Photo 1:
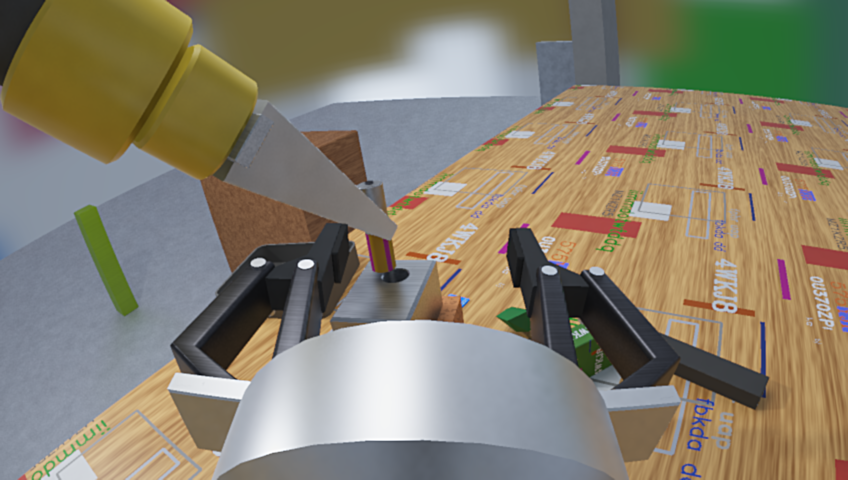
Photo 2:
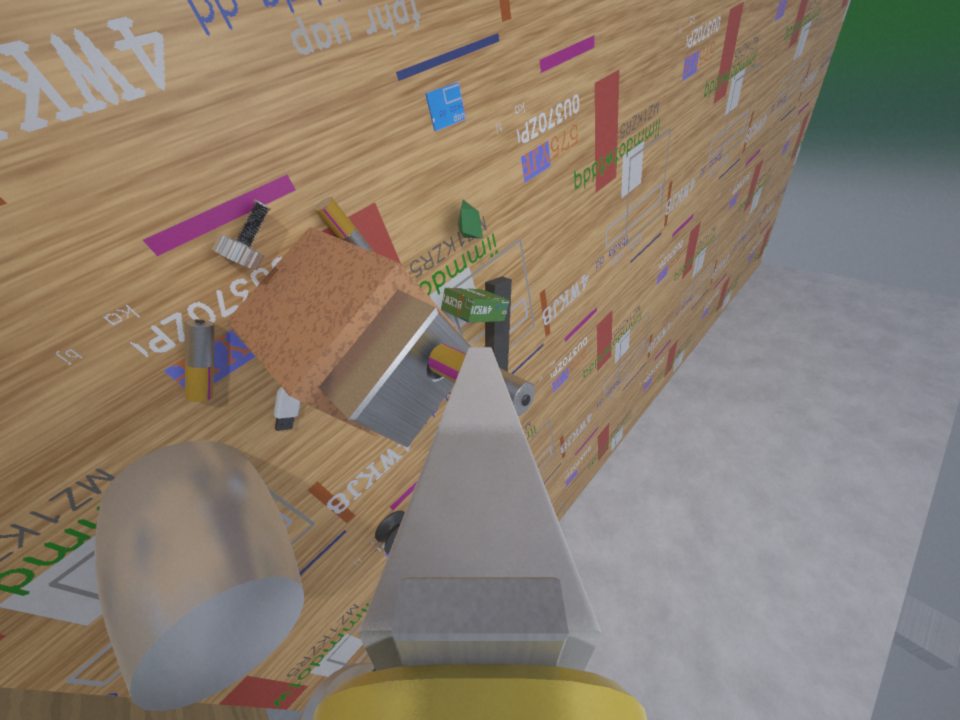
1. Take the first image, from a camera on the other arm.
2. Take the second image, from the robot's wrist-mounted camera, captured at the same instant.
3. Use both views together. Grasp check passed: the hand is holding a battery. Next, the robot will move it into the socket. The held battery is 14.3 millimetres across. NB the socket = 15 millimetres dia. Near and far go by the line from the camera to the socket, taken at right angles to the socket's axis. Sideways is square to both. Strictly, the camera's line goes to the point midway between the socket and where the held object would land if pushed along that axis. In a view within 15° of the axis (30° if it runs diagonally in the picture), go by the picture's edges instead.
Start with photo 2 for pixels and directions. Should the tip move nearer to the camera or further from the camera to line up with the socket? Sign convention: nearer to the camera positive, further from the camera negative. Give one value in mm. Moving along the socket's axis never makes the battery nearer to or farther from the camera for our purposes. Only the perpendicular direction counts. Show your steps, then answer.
Photo 2: tip at x=439, y=357, socket at x=439, y=366
Photo 1: tip at x=384, y=267, socket at x=395, y=275
Let g be the gap along the axis, d the offset away from photo 2's camera, and s the offset downward in photo 2
s ≈ -3.5 mm
In photo 2 it looks -2.1 mm out along the axis: 0.73 g + 0.68 d + 0.01 s = -2.1
In photo 1 it looks -5.6 mm across the axis (right is positive): 0.96 d - 0.28 s = -5.6
Solving: g = 3.6 mm, d = -6.9 mm
So: -6.9
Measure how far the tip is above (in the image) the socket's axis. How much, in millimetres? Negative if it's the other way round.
+3.5
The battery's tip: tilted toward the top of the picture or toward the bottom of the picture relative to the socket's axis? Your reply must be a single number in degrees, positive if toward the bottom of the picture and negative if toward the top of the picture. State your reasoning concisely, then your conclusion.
Tip at x=439, y=357
50 mm back along its center line: x=524, y=399
If it were straight, that would be at x=519, y=407
The difference has a component of 8.9 px toward the top of the picture
At about 2.58 px/mm, that's 8.9 / 2.58 = 3.4 mm
Its tail end leans asin(3.4 / 50) = 4° that way, so its tip points toward the bottom of the picture
So: +4
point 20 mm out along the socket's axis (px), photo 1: x=389, y=244
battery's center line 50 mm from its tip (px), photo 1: x=369, y=183
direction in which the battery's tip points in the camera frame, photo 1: [0.13, 0.91, 0.39]
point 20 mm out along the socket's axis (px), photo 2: x=466, y=383
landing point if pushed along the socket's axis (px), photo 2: x=435, y=355
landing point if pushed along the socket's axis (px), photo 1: x=385, y=272
